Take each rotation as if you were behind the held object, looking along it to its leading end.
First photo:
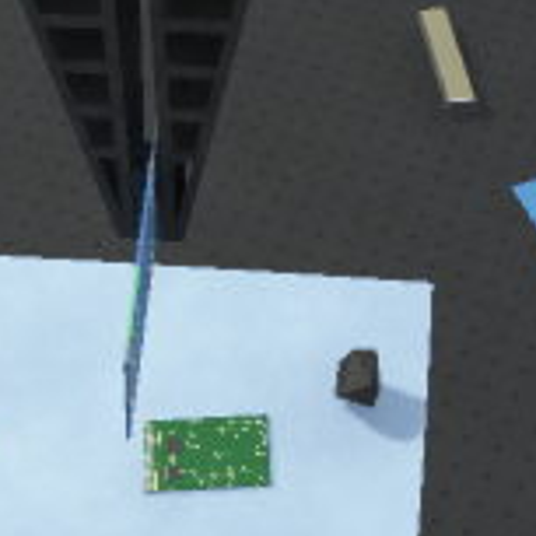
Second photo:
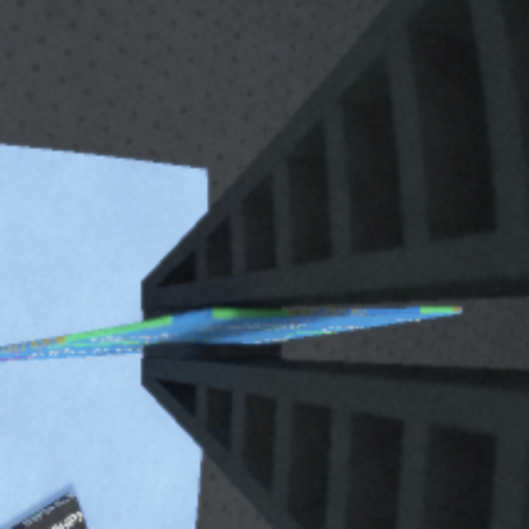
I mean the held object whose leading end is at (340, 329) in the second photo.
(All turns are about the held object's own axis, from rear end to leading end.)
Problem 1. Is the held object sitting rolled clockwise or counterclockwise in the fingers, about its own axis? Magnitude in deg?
7.0° counterclockwise
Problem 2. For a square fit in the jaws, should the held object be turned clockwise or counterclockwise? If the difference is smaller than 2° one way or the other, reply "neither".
clockwise
